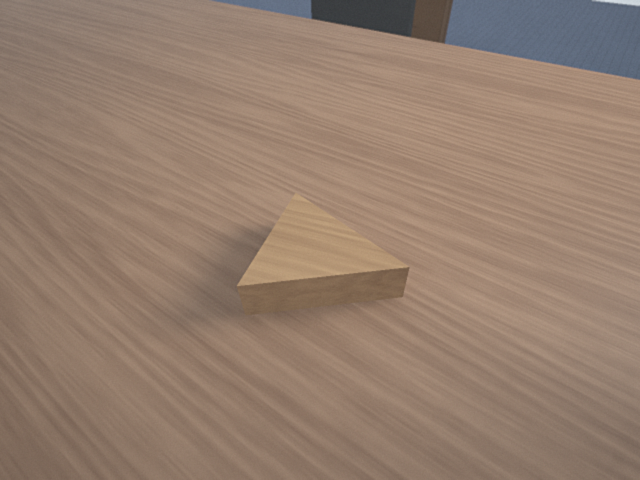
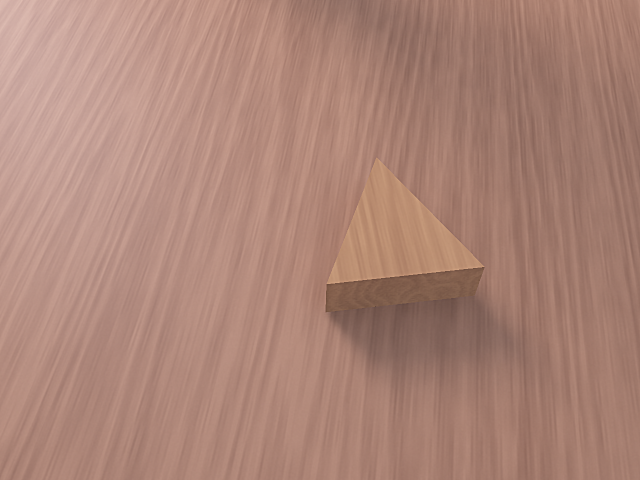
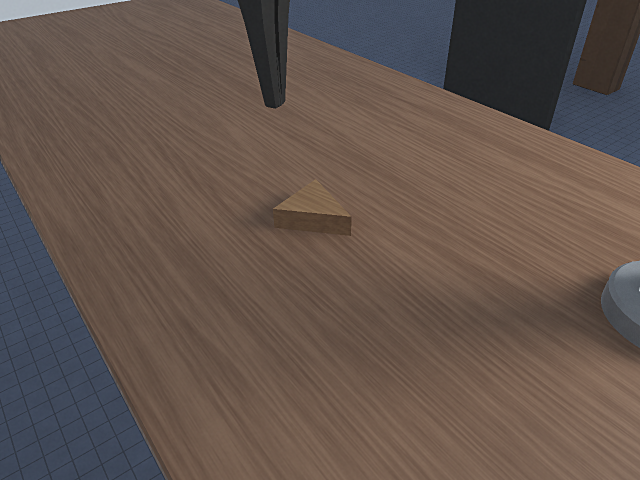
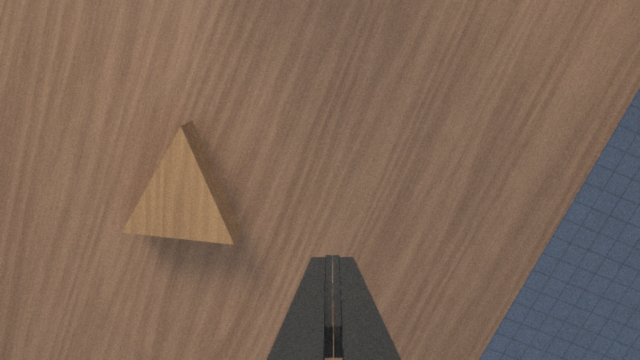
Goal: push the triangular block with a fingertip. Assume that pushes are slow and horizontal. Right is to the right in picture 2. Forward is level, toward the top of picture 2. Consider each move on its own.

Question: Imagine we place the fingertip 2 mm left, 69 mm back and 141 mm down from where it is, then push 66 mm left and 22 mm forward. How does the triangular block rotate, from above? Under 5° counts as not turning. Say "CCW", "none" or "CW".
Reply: CW

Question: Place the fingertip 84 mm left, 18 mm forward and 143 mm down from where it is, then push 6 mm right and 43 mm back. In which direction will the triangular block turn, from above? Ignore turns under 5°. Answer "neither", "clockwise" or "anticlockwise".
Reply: neither

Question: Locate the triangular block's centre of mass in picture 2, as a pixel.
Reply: (393, 247)

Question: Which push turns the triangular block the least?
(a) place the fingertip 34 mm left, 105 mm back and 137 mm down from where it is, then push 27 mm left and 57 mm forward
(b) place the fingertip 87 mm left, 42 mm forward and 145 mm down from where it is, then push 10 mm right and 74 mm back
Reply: (b)

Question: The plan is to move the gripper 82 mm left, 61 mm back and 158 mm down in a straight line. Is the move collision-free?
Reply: No
